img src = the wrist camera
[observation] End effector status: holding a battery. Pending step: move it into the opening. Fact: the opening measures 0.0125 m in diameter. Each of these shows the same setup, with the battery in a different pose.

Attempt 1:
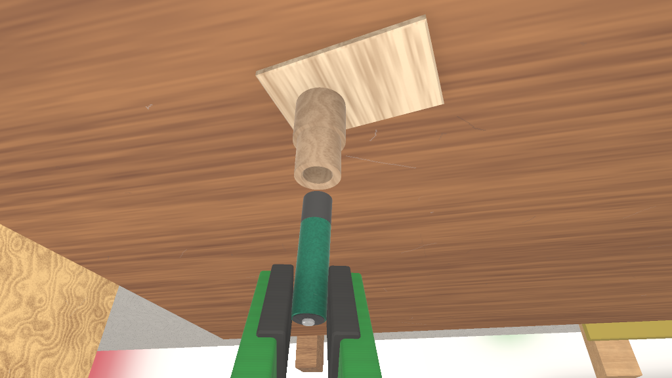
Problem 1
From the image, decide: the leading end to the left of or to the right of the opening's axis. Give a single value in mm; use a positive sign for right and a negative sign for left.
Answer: 0
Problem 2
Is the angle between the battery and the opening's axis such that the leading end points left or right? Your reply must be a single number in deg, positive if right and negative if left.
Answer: 2
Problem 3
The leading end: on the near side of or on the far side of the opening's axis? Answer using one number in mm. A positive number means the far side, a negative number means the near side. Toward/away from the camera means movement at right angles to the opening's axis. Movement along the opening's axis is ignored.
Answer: -12
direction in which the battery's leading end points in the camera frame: [0.04, -0.78, 0.62]

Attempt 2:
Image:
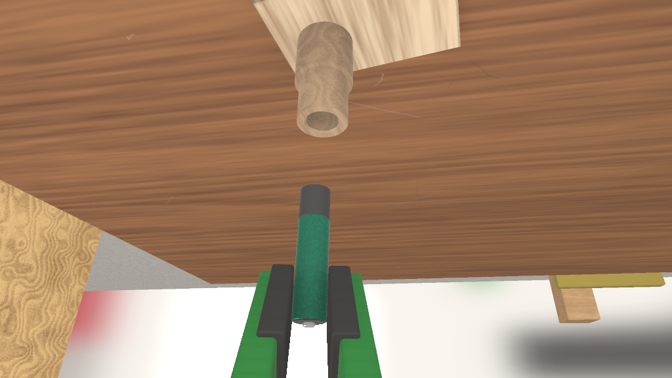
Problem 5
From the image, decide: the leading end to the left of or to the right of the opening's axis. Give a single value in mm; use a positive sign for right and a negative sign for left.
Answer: -2
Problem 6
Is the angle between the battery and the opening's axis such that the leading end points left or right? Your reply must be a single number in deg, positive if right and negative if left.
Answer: 1
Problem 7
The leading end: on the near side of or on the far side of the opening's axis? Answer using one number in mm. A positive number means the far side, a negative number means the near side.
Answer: 1
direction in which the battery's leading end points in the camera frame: [0.02, -0.88, 0.48]

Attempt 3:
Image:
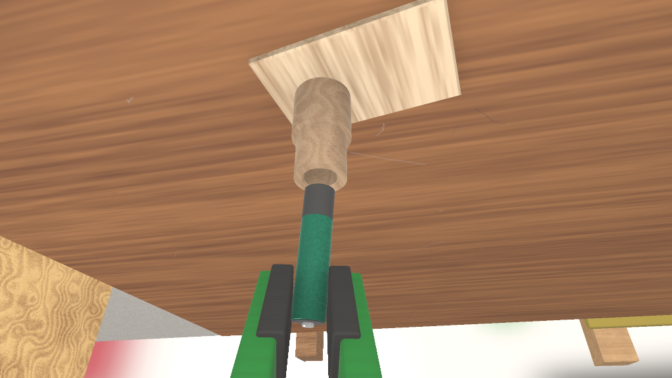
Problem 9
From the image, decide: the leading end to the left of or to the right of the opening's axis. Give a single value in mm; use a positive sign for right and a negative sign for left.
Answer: 0
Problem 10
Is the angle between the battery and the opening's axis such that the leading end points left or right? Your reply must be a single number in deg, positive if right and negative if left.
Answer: 3
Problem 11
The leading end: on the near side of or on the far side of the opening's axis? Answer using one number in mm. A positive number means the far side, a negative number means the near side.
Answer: -4
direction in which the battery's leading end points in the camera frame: [0.06, -0.89, 0.46]

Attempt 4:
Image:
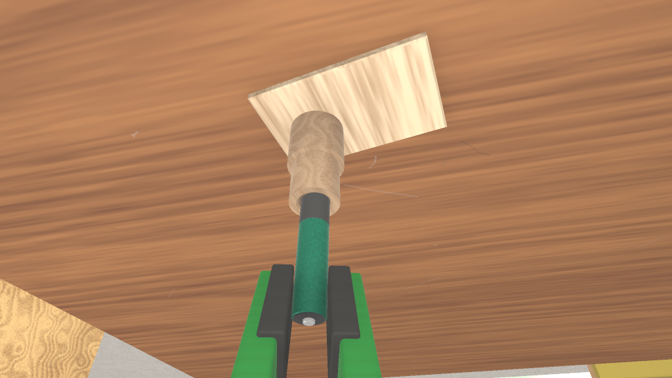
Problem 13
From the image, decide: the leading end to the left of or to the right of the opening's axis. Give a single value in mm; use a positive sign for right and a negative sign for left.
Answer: 0
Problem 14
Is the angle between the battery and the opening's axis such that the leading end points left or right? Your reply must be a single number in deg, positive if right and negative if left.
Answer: 1
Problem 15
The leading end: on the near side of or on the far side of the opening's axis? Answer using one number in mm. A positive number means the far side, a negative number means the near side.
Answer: -6
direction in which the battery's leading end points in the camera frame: [0.01, -0.76, 0.65]

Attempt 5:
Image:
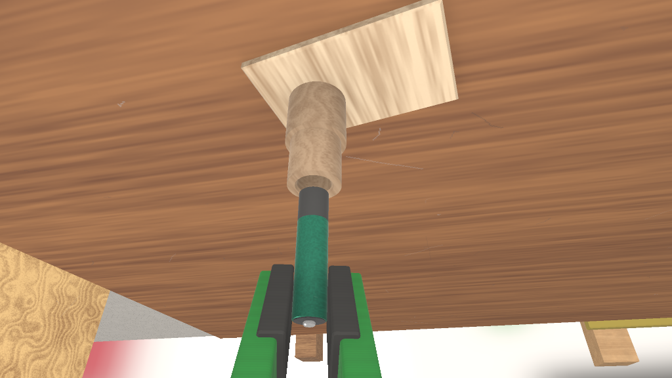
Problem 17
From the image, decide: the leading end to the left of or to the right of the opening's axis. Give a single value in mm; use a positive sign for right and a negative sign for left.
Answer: 0
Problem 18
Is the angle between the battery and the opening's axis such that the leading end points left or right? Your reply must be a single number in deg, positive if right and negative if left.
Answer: 0
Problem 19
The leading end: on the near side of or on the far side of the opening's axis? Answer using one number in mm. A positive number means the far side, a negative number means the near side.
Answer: 0
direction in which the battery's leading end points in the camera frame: [0.00, -0.84, 0.54]

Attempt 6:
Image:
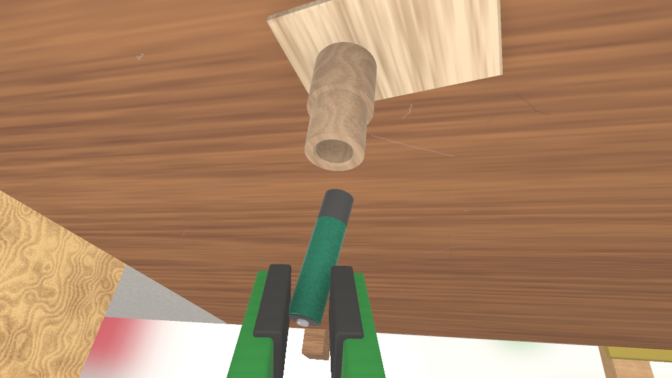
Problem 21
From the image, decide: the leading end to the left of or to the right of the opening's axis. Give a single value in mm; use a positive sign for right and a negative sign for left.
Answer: 4
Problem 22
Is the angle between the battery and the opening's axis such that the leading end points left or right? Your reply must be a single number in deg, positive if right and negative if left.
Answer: 8
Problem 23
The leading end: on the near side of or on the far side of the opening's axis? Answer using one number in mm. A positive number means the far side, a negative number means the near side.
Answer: 17
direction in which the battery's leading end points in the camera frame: [0.25, -0.82, 0.52]

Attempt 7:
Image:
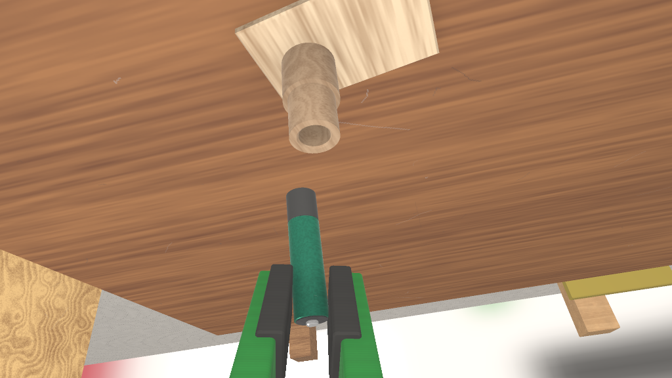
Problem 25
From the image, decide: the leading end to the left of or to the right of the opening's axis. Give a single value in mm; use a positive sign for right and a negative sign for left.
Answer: -7
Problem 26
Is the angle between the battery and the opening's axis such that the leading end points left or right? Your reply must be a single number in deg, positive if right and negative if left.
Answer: -2
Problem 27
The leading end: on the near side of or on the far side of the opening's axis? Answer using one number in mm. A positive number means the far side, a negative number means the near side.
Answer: 3
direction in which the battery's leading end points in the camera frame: [-0.12, -0.83, 0.54]

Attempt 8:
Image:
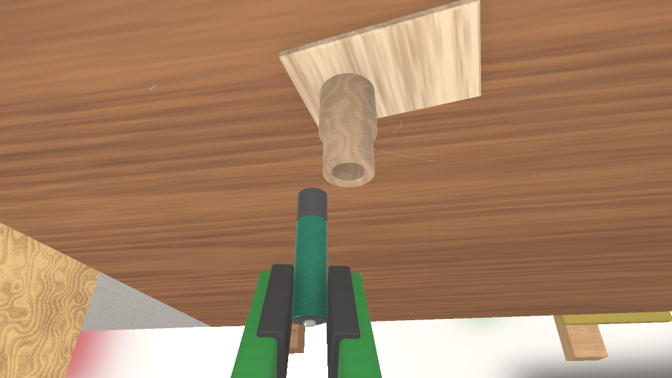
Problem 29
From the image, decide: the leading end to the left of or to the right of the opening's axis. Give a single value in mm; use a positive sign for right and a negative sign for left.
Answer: -13
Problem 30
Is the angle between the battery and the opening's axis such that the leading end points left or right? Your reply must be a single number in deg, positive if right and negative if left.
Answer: -1
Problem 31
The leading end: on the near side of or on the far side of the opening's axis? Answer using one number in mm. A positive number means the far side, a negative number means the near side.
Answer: -2
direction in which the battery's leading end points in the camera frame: [-0.01, -0.83, 0.56]
